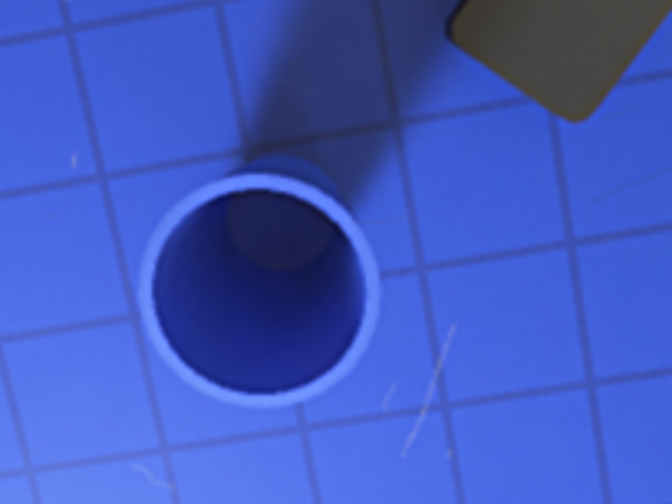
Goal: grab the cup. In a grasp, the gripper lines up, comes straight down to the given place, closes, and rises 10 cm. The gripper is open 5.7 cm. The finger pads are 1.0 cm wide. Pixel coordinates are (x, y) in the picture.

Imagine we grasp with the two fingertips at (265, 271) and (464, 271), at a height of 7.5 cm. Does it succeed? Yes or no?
Yes
